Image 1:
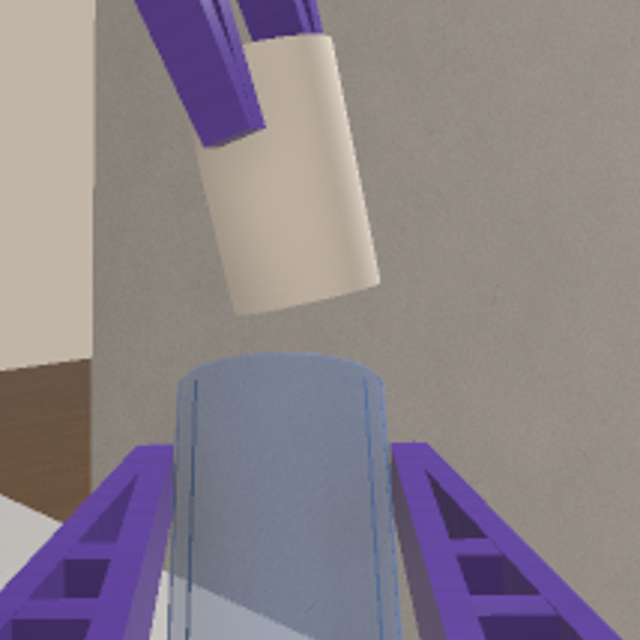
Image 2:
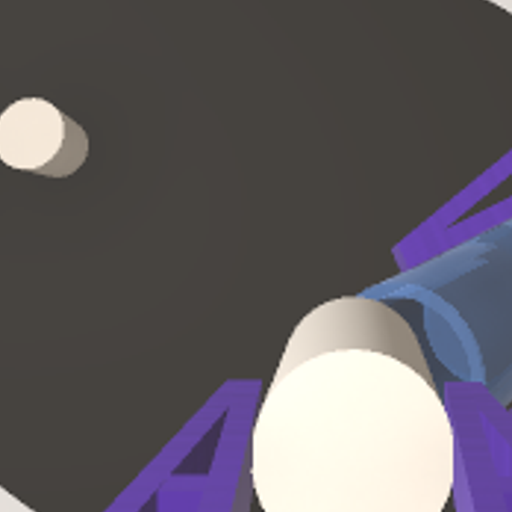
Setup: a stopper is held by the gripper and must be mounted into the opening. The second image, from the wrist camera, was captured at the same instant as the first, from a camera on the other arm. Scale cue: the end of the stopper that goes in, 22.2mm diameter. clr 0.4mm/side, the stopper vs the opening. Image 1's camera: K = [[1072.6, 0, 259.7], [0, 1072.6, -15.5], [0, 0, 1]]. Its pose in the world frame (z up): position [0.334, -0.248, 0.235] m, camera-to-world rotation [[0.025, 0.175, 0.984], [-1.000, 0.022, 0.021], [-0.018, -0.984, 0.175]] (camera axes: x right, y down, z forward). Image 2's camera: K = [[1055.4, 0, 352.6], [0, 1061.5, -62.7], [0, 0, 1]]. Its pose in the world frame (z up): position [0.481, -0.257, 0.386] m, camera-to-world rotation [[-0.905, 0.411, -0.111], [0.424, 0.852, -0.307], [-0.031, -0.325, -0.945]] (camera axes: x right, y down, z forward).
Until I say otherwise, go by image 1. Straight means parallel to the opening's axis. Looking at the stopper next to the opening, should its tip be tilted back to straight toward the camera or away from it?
Its tip should be tilted back toward the camera.
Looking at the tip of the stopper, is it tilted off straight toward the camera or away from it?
Away
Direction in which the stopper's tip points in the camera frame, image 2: [0.00, 0.12, 0.99]
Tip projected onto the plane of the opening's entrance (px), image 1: (310, 387)
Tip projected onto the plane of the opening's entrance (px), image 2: (388, 349)
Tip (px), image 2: (353, 370)
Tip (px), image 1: (307, 298)
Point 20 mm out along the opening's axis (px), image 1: (278, 245)
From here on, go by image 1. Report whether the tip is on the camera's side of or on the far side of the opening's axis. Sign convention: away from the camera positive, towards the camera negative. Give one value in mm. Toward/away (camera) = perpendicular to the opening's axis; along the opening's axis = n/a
0.7
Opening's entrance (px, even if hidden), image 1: (280, 386)
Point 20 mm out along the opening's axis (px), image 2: (344, 411)
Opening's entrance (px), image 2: (402, 372)
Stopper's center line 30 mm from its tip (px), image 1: (261, 90)
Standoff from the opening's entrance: 12.2 mm
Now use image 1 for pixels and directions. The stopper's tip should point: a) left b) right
a
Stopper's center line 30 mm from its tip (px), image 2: (353, 440)
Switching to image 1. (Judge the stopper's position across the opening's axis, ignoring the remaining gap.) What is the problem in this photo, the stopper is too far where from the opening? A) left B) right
B
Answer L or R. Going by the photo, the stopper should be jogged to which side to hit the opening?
L
